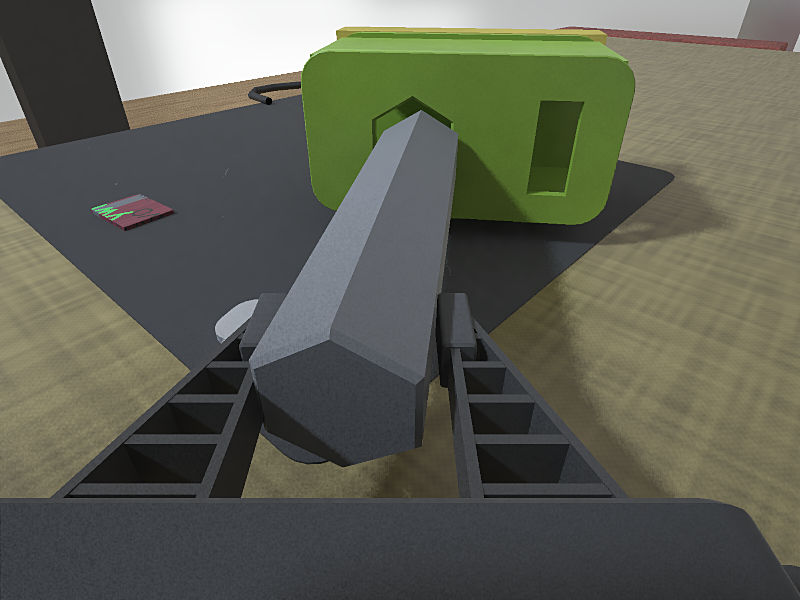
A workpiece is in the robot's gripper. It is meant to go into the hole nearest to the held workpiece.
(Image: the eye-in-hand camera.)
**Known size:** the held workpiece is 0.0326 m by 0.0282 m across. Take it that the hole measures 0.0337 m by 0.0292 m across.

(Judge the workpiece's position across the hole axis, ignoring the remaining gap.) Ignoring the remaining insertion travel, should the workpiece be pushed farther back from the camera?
No.
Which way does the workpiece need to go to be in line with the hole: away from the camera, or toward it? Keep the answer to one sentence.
It needs to go toward the camera.
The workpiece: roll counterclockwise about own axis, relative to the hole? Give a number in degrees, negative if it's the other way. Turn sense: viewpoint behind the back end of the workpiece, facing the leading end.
0
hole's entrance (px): (412,144)
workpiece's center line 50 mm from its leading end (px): (403,204)
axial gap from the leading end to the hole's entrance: 0.1 cm
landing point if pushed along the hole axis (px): (421,151)
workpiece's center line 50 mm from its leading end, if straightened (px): (404,204)
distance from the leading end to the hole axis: 0.4 cm
